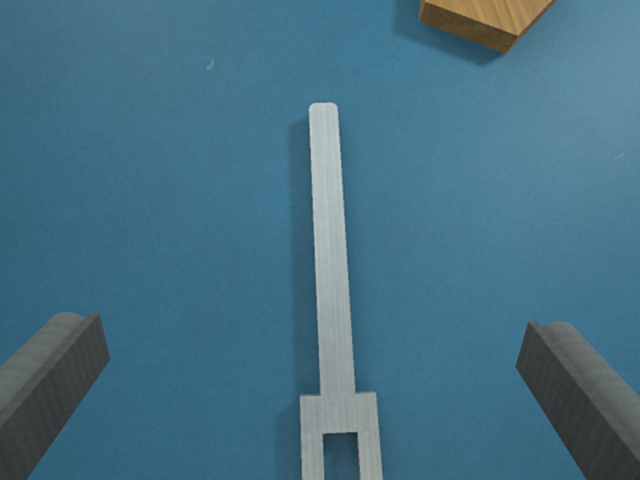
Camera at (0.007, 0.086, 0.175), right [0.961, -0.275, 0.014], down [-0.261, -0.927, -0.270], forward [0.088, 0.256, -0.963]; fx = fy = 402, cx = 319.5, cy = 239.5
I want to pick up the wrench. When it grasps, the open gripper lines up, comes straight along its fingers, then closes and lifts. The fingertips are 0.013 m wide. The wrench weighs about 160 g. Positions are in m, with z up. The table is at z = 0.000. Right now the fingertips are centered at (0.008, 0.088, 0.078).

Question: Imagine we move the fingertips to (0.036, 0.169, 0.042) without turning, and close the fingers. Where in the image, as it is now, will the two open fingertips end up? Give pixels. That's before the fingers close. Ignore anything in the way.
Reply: (199, 108) and (455, 114)

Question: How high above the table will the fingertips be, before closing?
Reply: 0.042 m

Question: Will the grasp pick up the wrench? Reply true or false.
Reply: false
